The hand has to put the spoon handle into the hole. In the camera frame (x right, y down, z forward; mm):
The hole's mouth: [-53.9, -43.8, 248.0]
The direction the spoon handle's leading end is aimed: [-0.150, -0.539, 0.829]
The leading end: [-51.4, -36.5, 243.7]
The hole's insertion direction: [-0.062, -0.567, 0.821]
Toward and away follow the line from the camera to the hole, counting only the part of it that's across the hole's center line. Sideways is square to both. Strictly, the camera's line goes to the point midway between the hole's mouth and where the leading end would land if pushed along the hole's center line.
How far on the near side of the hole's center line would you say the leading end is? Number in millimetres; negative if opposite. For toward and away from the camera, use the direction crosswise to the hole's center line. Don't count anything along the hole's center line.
-3
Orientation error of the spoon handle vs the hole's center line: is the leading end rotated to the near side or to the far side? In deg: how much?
Far side, 3 deg
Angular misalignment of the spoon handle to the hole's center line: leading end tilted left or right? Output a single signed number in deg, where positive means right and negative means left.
-4
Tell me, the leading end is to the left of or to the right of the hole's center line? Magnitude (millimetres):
Right, 3 mm
